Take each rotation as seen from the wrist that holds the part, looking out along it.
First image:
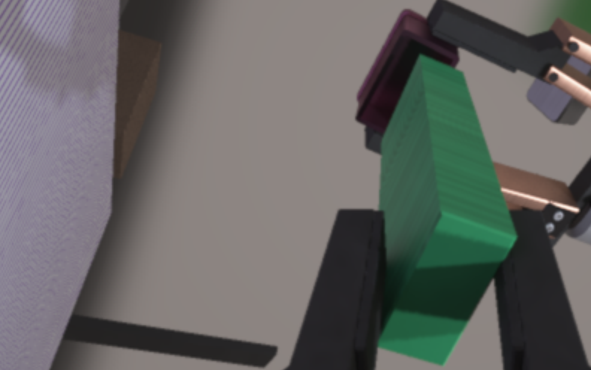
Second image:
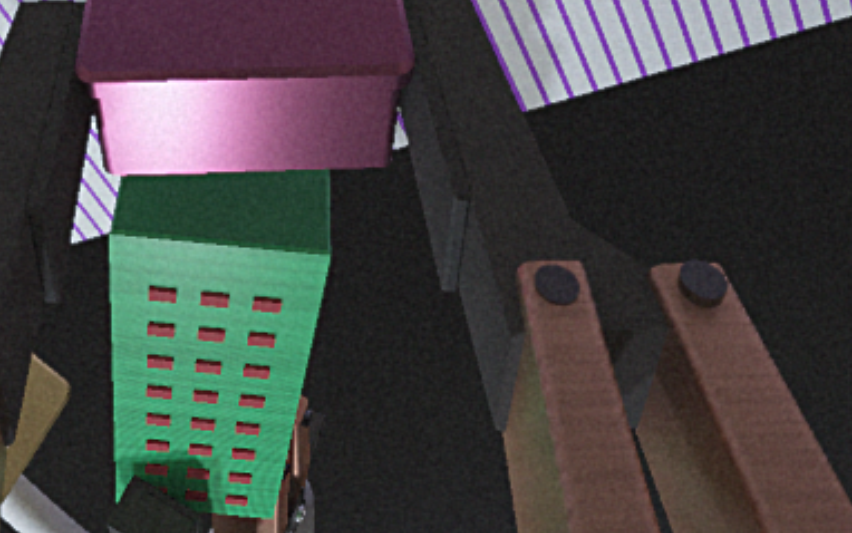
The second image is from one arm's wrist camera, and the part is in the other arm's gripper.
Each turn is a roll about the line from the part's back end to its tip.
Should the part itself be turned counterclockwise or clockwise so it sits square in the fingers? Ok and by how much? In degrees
counterclockwise, 24°

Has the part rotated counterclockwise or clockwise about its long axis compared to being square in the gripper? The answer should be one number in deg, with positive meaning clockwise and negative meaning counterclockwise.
24

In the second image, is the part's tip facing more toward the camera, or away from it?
toward
